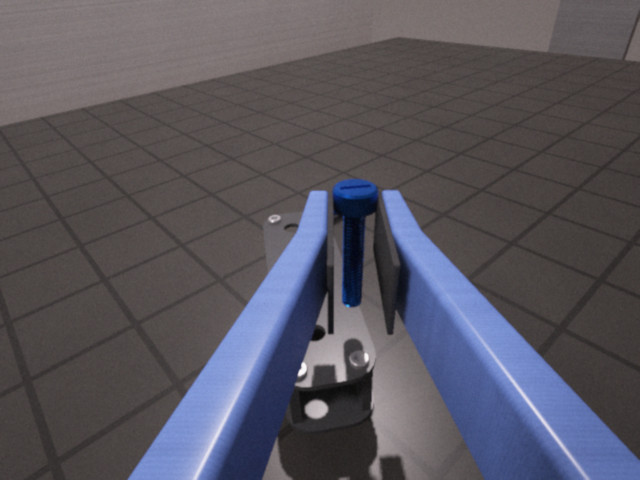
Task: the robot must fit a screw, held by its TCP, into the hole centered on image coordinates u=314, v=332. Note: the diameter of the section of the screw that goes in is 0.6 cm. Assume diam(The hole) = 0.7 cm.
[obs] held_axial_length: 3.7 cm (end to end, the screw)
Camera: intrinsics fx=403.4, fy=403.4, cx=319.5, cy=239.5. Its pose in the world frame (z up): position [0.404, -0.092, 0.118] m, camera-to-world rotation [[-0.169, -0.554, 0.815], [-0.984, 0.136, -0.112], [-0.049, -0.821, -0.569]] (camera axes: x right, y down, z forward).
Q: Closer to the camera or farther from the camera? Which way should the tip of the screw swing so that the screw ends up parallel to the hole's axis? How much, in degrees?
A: 3 deg farther

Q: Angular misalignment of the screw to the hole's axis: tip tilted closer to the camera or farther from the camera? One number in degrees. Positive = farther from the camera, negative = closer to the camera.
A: -3

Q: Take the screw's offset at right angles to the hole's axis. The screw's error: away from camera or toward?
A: Away from the camera.

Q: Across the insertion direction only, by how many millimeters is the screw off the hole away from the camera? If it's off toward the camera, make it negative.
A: +1.0 mm

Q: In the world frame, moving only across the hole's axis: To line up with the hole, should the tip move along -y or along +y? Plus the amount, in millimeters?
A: 11.7 mm +y

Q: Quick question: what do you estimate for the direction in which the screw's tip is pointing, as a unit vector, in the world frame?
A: [-0.05, 0.04, -1.00]

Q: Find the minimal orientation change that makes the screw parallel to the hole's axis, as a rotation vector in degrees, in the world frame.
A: [-2, -3, 0]

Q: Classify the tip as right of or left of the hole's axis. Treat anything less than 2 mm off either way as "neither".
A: Right

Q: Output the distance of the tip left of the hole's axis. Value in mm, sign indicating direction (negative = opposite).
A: -11.6

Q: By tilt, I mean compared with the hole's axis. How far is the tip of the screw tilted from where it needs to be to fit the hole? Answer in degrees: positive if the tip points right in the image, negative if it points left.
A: -2°

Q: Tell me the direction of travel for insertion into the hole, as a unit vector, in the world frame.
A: [0.00, 0.00, -1.00]

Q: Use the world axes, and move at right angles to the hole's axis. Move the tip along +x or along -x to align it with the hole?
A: +x

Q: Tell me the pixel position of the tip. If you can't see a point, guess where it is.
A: (351, 301)

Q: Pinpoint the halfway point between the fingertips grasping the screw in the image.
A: (353, 221)

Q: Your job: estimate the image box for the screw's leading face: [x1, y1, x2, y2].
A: [342, 295, 361, 308]

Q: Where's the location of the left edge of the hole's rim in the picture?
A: (303, 333)

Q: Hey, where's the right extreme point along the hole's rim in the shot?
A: (325, 332)

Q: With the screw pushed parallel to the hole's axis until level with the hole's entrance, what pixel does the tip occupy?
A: (351, 328)

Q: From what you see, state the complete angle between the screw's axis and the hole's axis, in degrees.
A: 4
